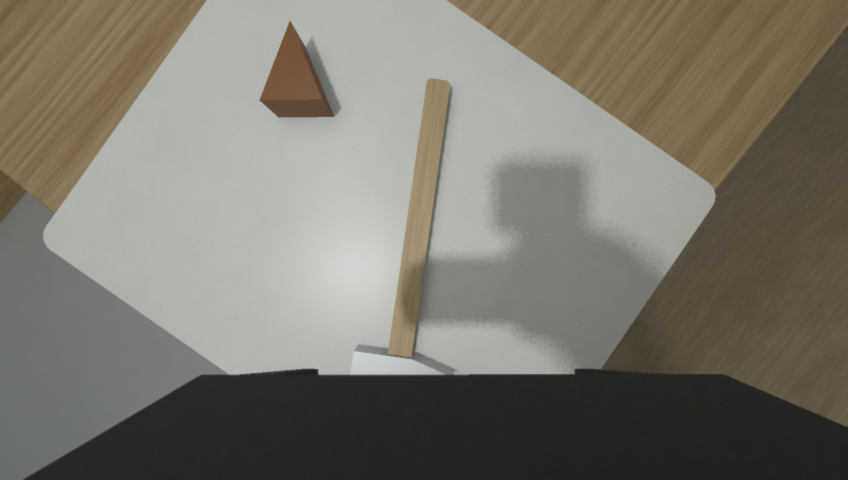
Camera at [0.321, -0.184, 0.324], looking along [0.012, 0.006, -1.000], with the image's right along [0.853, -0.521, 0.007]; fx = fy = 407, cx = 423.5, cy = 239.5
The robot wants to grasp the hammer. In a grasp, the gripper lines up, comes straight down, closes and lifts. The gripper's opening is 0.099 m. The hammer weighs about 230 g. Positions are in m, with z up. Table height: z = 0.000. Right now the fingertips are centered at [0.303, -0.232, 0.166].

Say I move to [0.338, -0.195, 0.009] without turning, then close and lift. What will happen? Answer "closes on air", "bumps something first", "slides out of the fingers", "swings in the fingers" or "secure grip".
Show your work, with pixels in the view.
Open fingertips: [383, 243] and [511, 244]
Their height above the table: 0.009 m
Way in: clear.
The fingers overlap it by 0.006 m from their tips.
Width at the pads: 0.021 m
Once gripped, the pads press on it about 20° from head-on.
Weight: about 230 g
Center of mass: [398, 343], 0.078 m horizontally from the middle of where it's gripped
That's more twist than the pads can resist.
Answer: swings in the fingers

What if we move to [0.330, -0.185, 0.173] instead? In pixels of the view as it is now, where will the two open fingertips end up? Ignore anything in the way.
[308, 231] and [575, 232]

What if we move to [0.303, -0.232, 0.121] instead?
[341, 345] and [540, 345]
